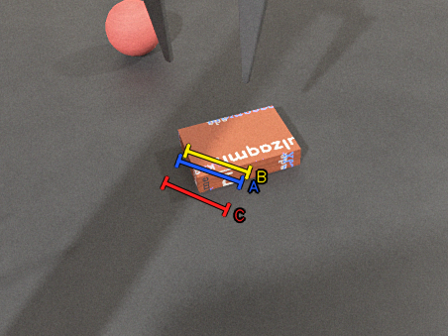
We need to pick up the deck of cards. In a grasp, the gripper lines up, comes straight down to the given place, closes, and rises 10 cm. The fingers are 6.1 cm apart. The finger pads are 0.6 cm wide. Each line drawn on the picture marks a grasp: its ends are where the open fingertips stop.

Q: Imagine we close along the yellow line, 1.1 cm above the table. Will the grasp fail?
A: Yes
